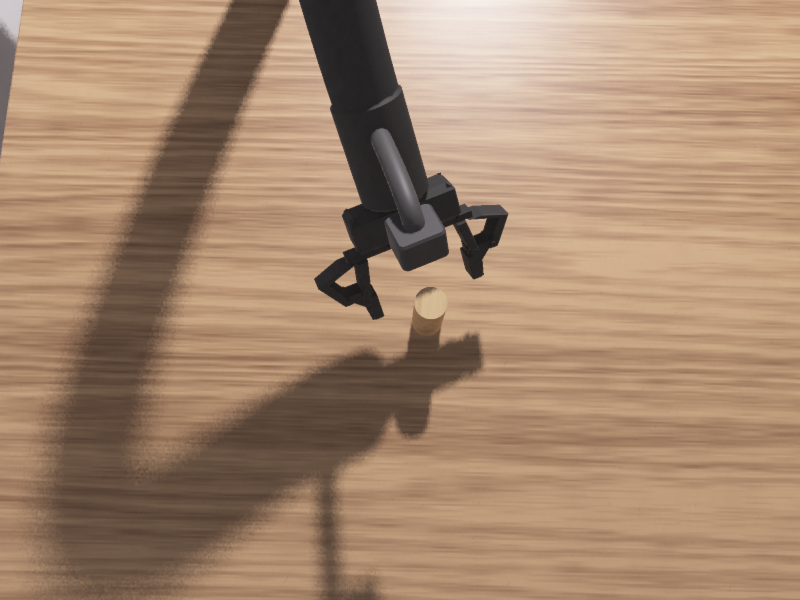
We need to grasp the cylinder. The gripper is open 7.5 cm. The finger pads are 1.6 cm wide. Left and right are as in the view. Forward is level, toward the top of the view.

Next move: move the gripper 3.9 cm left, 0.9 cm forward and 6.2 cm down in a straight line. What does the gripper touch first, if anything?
The table
